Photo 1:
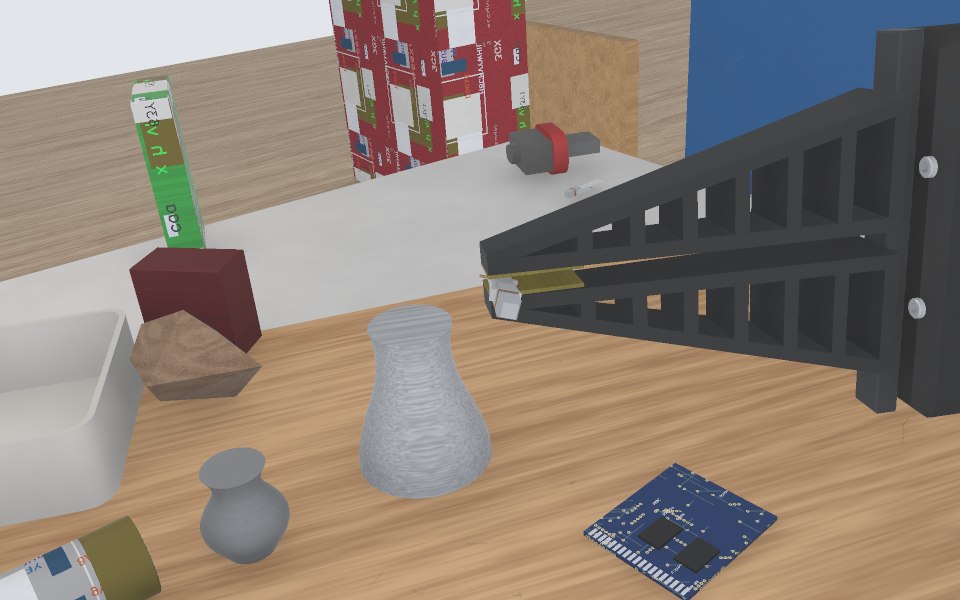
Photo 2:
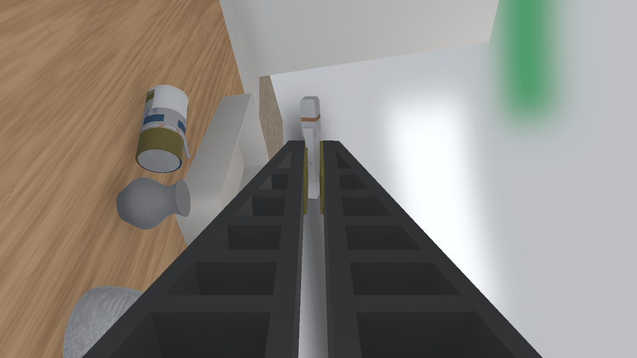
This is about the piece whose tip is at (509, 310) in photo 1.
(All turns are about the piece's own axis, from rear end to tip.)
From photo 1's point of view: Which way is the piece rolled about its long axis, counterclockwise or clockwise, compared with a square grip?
Clockwise

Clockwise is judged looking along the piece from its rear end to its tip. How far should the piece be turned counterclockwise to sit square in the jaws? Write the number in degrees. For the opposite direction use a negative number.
-17
